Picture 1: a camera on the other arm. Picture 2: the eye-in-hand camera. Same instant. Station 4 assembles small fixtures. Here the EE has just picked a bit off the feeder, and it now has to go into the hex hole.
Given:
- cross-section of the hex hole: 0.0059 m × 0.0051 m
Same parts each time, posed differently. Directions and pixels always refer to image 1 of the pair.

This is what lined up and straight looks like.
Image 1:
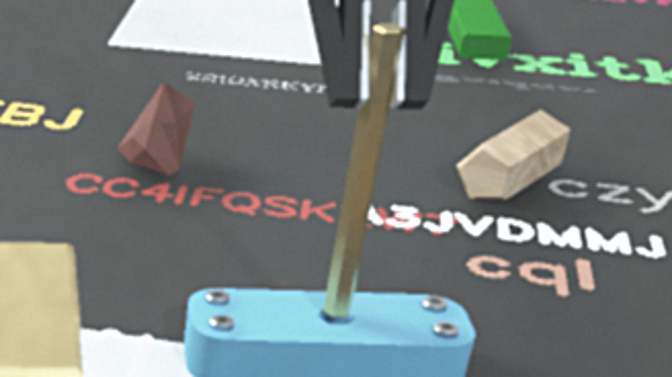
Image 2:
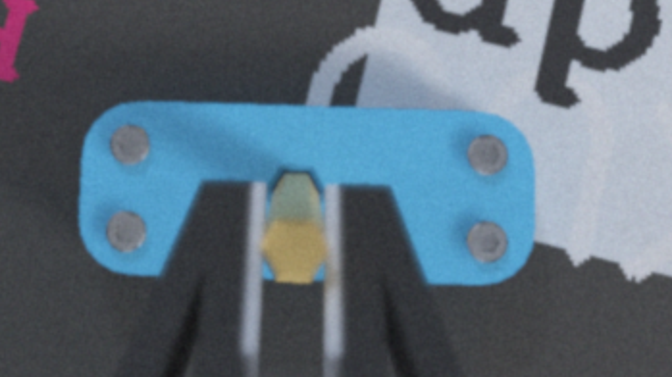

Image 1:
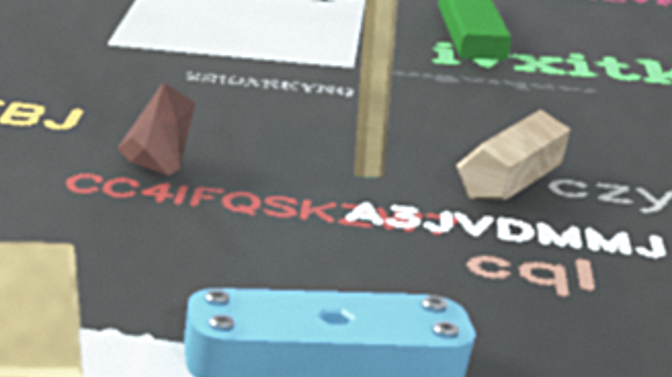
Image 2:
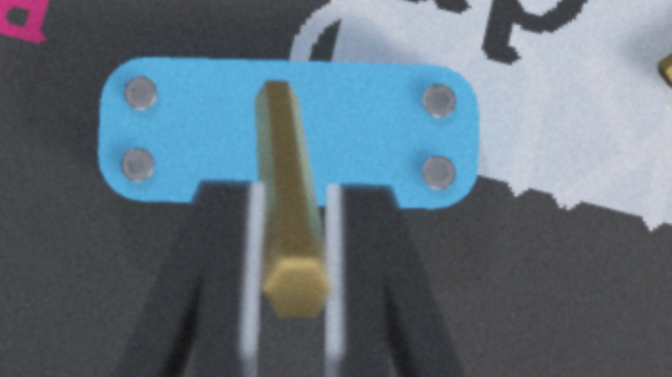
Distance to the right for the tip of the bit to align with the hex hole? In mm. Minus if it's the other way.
-1.2
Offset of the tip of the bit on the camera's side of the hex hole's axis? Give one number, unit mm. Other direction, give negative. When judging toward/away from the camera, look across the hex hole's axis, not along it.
4.6
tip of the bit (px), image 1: (369, 176)
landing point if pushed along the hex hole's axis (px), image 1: (340, 329)
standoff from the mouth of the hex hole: 30.0 mm

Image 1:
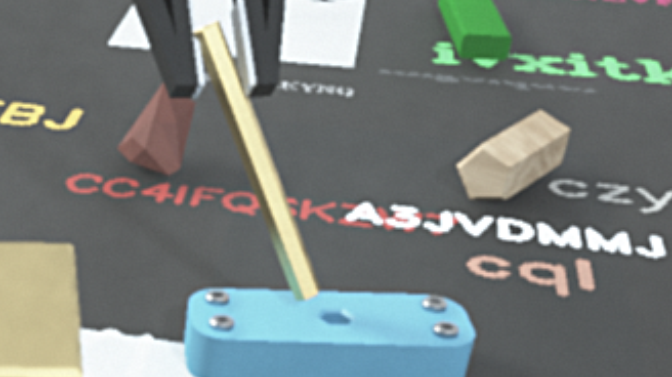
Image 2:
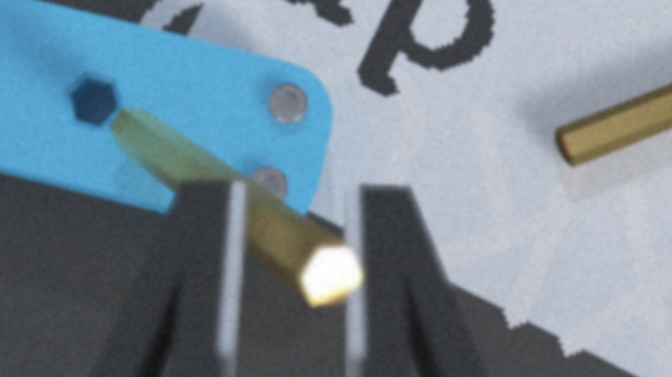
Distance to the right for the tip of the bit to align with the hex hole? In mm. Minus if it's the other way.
5.6
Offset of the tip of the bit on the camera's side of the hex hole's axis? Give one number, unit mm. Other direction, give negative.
-1.0
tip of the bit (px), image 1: (308, 296)
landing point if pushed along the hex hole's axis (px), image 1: (306, 309)
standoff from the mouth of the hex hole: 2.9 mm

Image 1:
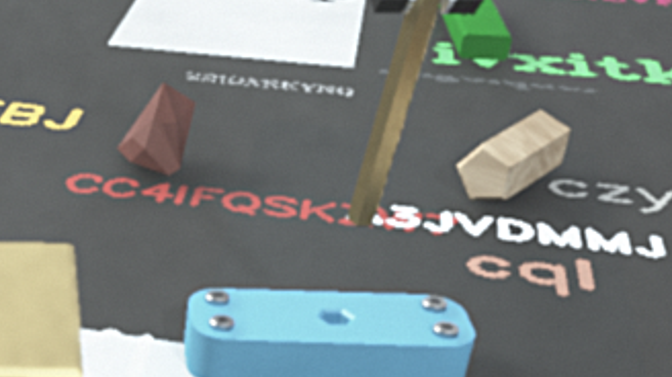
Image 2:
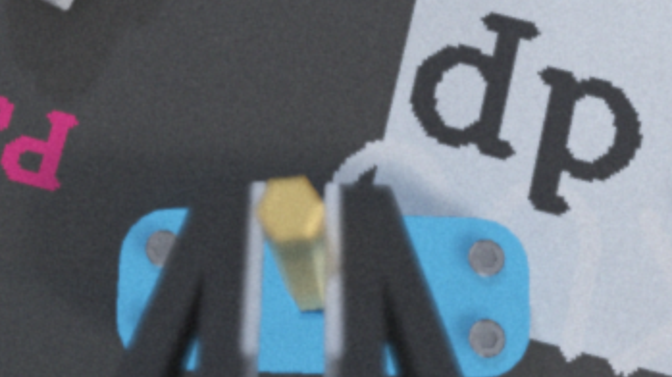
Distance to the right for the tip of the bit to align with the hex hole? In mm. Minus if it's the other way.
-1.1
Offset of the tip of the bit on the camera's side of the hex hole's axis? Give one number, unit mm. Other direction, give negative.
1.6
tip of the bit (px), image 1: (360, 219)
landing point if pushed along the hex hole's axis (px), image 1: (341, 321)
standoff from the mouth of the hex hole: 20.6 mm
